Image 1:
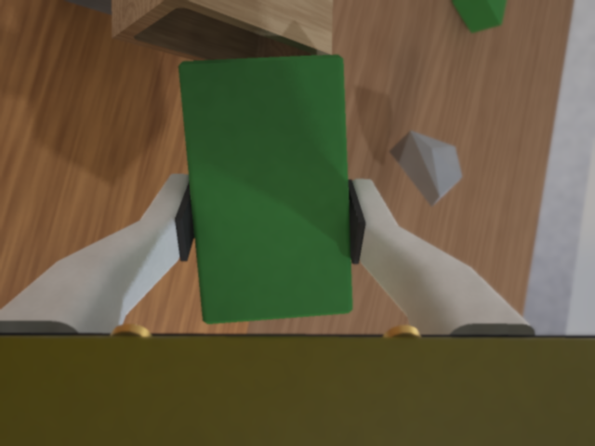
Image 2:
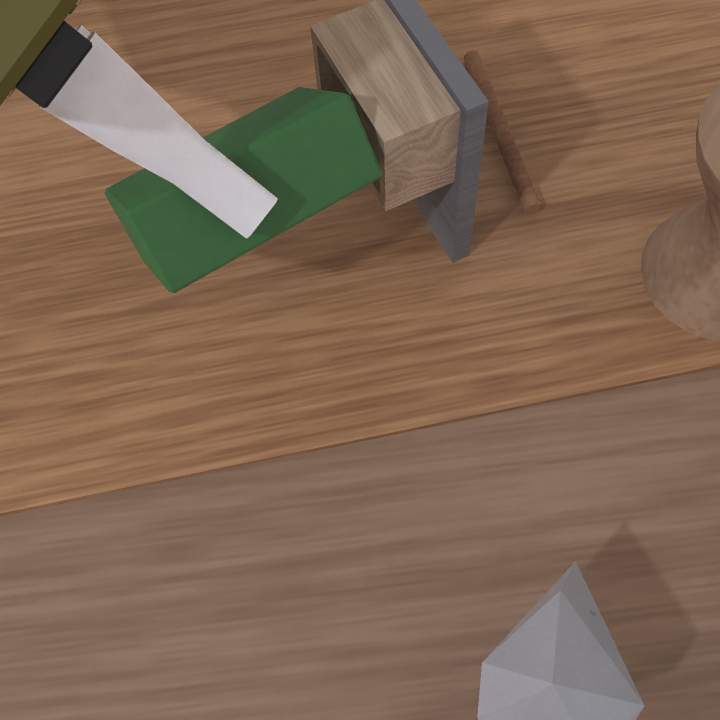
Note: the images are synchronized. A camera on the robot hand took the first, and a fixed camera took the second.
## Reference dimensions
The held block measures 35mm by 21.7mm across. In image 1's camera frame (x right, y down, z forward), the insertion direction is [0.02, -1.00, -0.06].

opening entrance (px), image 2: (348, 120)
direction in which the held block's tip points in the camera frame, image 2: [0.84, -0.51, 0.20]
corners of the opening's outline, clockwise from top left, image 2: (316, 42), (378, 141), (380, 196), (322, 101)
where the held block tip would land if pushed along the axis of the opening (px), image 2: (358, 121)

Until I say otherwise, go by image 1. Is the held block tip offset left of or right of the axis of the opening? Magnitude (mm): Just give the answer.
right, 8.3 mm

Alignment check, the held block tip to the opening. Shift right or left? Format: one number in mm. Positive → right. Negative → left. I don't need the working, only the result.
-8.3
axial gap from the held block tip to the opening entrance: 4.8 mm
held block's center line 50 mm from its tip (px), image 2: (163, 225)

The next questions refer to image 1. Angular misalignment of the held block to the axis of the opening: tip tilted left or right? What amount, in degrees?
left, 5 degrees

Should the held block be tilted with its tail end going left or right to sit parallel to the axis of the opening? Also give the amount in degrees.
left, 5 degrees
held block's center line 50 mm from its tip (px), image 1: (276, 275)
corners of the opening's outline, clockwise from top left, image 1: (130, 38), (179, 5), (314, 54), (257, 73)

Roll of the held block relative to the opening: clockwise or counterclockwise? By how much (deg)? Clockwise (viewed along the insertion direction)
counterclockwise, 40 degrees

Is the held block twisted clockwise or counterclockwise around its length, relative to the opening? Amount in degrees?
counterclockwise, 40 degrees
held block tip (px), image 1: (262, 68)

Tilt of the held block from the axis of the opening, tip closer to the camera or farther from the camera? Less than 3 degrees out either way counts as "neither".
closer

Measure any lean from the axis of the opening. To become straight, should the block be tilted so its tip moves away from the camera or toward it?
It should be tilted so its tip moves away from the camera.
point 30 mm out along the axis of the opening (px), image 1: (226, 176)
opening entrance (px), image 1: (226, 46)
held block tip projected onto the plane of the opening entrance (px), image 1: (262, 47)
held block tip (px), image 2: (340, 128)
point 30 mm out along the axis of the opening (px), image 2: (241, 164)

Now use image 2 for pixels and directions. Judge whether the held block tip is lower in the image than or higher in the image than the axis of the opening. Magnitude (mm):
lower, 1.3 mm

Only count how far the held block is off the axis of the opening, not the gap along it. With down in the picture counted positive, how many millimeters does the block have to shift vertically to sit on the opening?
-1.3 mm
